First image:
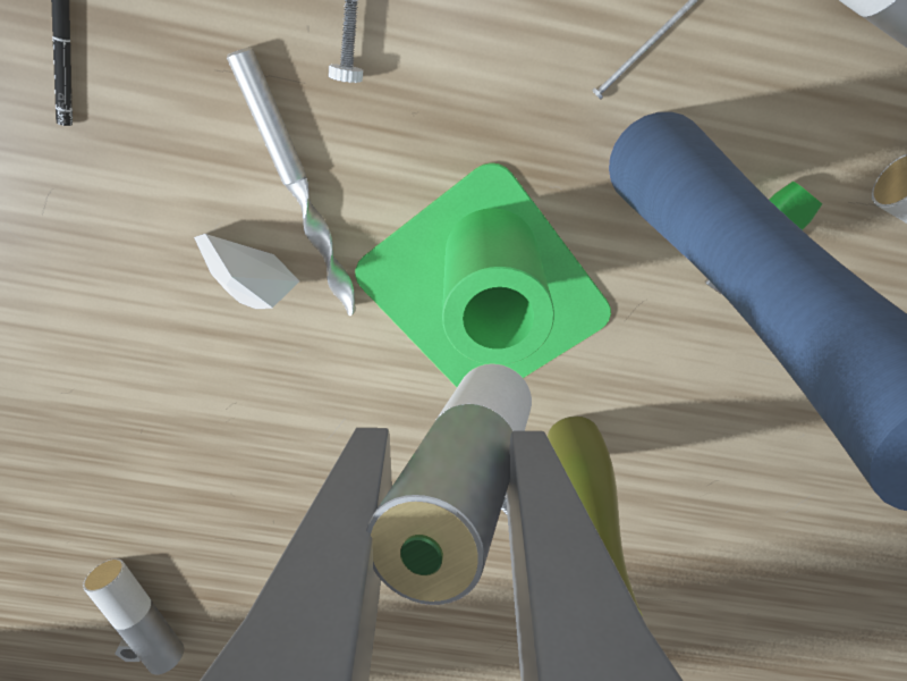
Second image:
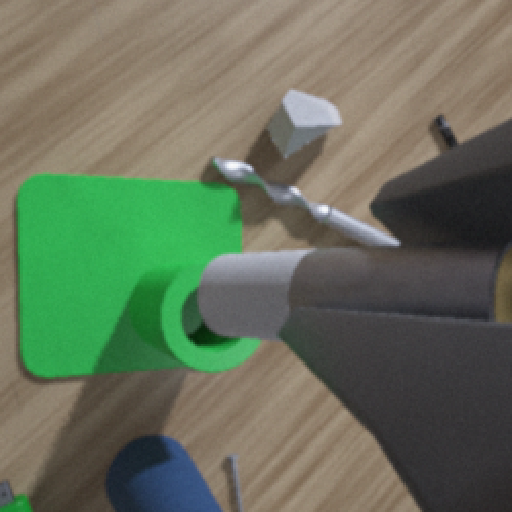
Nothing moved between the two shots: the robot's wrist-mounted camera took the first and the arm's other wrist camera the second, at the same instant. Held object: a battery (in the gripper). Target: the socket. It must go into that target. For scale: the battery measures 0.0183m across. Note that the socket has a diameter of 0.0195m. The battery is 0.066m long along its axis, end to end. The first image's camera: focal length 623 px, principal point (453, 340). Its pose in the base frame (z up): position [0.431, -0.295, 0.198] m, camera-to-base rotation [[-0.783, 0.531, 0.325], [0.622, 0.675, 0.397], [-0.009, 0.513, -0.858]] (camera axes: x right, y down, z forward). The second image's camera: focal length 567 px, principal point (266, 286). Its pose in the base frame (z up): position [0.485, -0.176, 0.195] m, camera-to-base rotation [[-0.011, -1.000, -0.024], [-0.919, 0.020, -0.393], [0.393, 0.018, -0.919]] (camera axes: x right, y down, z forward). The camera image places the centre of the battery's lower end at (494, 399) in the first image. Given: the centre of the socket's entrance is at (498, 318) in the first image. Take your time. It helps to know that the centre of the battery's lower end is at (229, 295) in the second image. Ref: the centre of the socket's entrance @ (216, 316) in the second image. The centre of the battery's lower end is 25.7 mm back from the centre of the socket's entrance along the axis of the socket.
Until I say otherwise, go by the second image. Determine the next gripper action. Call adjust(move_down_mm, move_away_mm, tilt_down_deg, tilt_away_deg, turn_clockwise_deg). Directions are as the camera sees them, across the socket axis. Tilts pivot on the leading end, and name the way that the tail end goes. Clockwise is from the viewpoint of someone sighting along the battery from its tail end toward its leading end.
adjust(5.6, 6.3, 4, -19, 0)
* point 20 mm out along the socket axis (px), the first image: (502, 358)
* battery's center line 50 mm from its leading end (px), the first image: (446, 501)
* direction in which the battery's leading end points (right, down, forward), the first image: [0.22, -0.26, 0.94]
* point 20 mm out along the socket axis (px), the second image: (242, 321)
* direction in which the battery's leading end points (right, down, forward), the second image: [-0.68, 0.00, 0.73]
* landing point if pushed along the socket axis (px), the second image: (197, 292)
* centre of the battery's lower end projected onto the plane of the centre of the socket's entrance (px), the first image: (490, 344)
